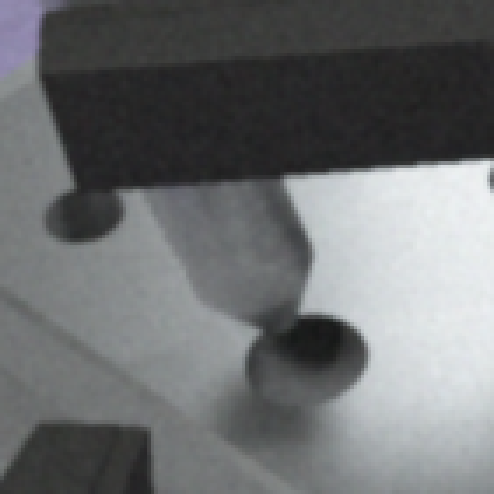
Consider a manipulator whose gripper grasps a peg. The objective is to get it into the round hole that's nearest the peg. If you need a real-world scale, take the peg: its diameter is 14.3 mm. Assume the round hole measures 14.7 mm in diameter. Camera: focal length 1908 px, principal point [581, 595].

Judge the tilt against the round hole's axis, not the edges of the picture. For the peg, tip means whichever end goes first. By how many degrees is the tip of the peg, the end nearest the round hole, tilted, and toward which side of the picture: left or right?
10° to the right
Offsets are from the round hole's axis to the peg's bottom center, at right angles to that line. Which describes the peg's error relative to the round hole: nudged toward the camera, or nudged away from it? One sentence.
It's nudged away from the camera.
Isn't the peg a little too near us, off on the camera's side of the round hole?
No
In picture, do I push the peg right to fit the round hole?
Yes
